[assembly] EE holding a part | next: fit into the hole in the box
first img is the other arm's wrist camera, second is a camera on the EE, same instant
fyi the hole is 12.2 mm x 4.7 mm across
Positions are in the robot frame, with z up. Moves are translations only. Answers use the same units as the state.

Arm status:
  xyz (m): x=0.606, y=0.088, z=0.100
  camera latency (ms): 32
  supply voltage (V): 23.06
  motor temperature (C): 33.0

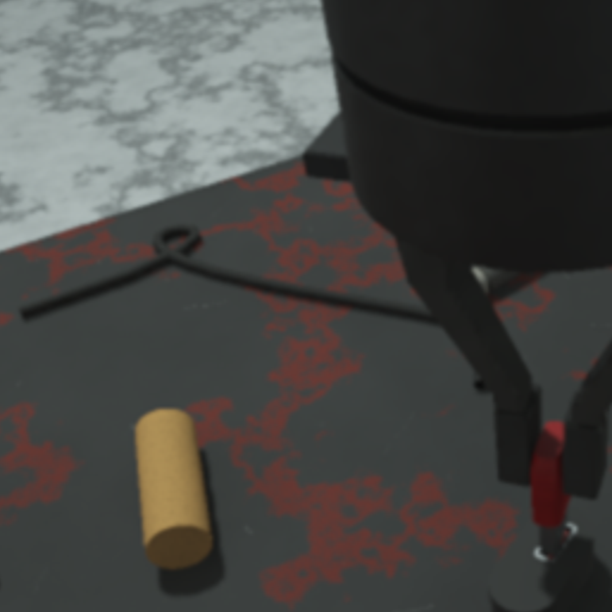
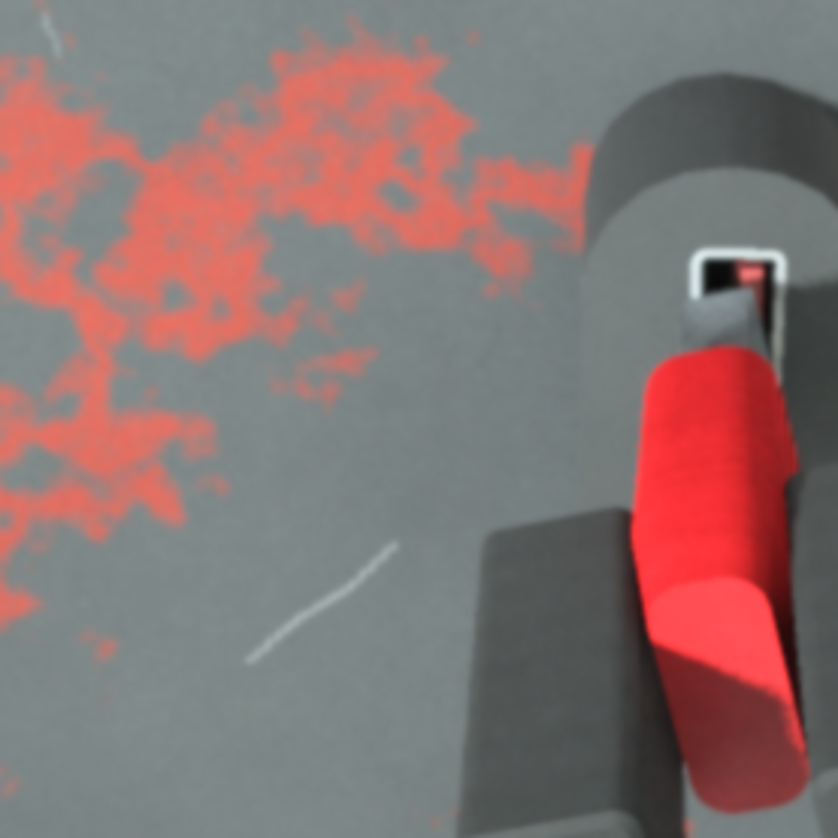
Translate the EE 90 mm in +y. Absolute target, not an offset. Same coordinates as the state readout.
x=0.606, y=0.178, z=0.100
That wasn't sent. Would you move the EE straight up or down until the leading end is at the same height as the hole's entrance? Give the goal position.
x=0.606, y=0.088, z=0.098
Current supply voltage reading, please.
23.06 V
